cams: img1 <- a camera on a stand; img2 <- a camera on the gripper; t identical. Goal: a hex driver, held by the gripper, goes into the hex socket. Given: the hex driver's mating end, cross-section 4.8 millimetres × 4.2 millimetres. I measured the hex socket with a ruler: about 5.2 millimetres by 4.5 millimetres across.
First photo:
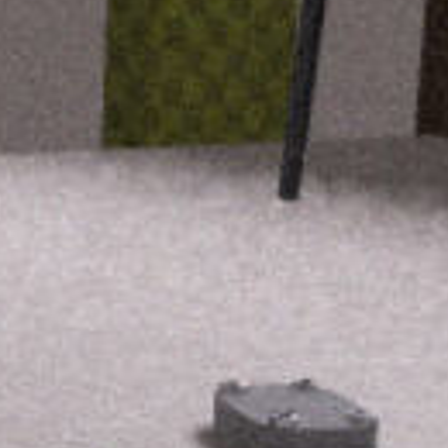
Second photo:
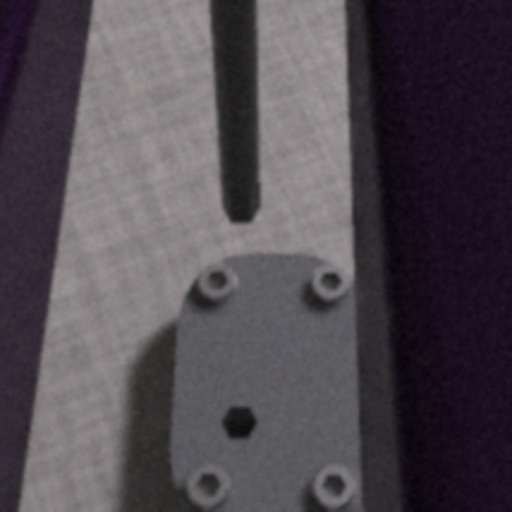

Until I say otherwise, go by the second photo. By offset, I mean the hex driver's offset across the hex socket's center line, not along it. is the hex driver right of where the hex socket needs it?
yes
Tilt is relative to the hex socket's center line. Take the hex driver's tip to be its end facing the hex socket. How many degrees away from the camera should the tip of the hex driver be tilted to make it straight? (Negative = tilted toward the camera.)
-10°
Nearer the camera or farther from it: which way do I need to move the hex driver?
Nearer the camera.
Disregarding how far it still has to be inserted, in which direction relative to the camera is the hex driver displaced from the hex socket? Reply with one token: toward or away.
away
